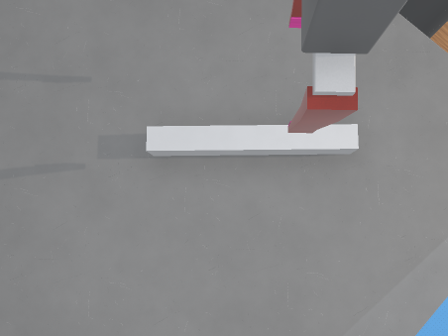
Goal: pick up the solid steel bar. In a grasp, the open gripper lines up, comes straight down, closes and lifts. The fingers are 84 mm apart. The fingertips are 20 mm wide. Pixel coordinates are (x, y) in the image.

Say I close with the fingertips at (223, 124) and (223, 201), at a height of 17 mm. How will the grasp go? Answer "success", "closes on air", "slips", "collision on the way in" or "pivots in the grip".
pivots in the grip
